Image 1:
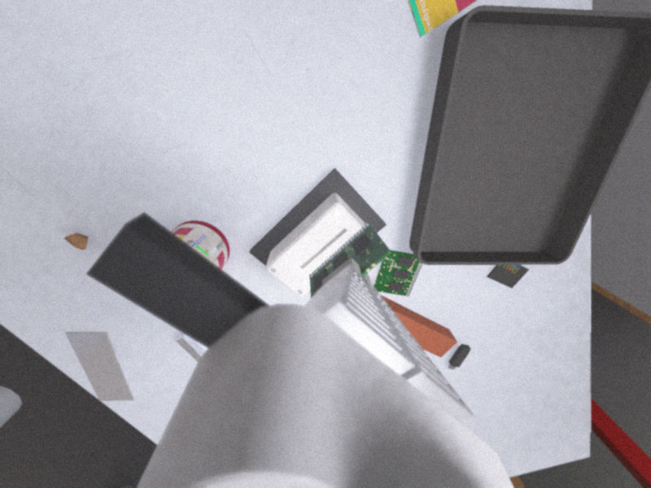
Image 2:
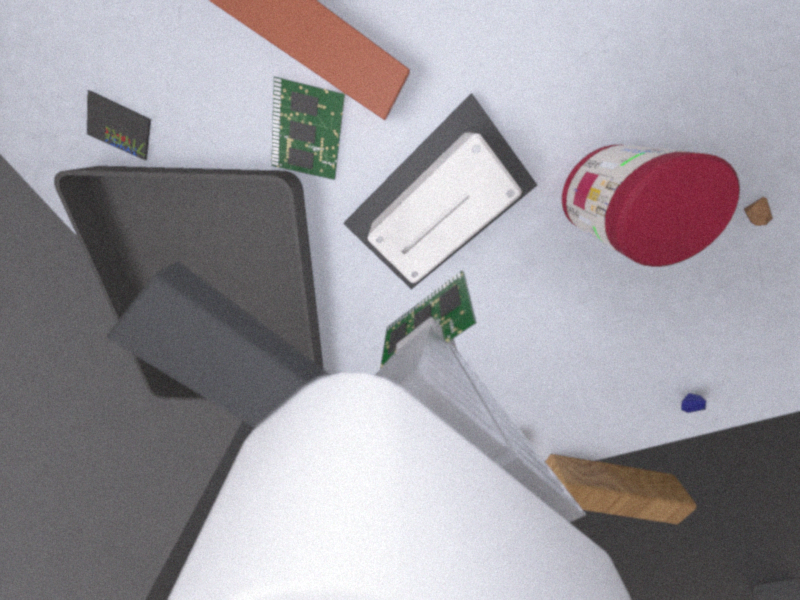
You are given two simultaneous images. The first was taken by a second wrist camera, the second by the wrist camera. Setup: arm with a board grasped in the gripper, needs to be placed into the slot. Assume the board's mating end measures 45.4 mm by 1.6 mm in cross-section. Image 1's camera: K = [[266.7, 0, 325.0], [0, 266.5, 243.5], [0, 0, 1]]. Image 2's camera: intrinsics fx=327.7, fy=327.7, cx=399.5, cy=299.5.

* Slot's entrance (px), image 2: (434, 225)
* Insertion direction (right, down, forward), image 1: [-0.04, -0.43, 0.90]
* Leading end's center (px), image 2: (423, 300)
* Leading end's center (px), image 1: (338, 249)
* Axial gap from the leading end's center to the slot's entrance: 45.0 mm
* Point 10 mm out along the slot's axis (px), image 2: (436, 230)
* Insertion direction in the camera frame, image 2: [0.01, -0.48, 0.88]
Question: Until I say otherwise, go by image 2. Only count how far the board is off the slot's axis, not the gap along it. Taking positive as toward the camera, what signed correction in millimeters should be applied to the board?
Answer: +20.0 mm
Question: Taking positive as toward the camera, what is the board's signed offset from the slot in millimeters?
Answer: -20.0 mm
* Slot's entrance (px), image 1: (322, 249)
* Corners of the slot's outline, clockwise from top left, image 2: (401, 251), (467, 192), (470, 196), (404, 255)
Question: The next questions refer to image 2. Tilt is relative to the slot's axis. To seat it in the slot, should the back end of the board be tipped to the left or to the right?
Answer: right
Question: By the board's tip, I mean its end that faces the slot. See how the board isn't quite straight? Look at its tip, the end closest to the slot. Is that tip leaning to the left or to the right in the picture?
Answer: Right
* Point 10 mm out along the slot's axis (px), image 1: (323, 255)
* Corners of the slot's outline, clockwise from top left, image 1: (299, 267), (344, 227), (347, 230), (302, 269)
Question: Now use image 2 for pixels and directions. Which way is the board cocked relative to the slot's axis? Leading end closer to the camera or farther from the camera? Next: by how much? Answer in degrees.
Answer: 2° closer
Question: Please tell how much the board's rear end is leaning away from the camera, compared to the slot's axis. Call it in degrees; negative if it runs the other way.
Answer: 2
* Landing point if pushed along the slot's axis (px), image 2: (419, 263)
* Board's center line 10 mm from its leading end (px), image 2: (423, 313)
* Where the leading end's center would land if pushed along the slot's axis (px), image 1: (333, 221)
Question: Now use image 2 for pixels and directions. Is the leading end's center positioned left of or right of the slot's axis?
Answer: Left
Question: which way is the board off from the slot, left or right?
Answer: left
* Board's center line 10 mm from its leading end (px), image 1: (341, 257)
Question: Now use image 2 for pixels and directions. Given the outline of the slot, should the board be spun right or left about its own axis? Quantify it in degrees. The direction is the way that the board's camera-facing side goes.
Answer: 0°
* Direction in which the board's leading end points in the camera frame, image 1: [-0.09, -0.39, 0.92]
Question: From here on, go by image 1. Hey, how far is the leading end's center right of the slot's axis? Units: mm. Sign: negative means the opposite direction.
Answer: 10.1
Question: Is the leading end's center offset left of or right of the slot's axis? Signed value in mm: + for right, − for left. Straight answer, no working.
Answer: 10.1
